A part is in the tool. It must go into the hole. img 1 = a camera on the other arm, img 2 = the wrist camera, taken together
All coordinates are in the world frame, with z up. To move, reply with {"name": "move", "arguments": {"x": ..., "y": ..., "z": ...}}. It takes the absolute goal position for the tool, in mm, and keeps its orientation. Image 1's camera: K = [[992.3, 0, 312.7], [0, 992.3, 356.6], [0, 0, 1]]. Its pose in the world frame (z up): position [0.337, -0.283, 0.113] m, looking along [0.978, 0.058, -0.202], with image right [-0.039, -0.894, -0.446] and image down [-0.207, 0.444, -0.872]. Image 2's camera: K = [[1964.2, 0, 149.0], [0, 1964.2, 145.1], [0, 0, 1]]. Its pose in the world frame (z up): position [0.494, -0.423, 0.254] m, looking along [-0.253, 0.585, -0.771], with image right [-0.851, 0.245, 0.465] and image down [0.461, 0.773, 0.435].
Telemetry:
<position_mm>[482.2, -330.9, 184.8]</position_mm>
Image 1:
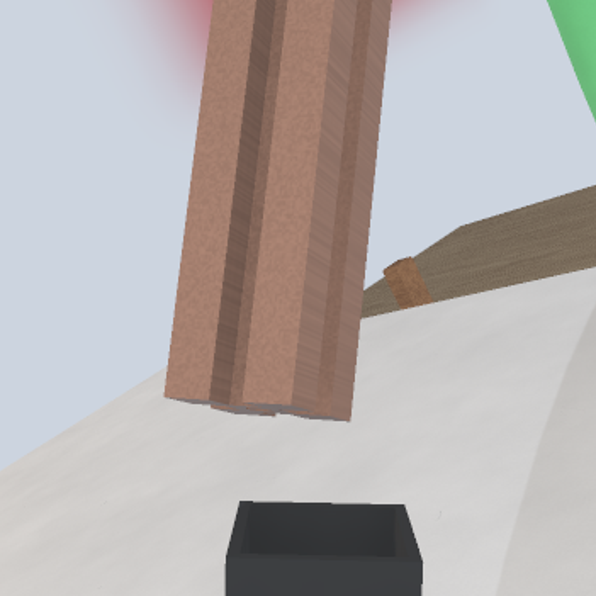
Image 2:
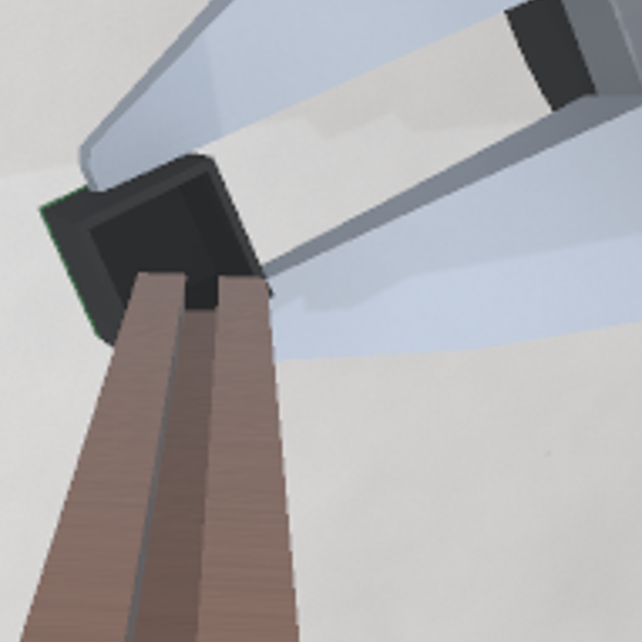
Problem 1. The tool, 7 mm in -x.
{"name": "move", "arguments": {"x": 475.2, "y": -330.9, "z": 184.8}}

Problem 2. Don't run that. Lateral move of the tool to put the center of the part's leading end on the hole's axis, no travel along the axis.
{"name": "move", "arguments": {"x": 478.5, "y": -337.2, "z": 181.7}}
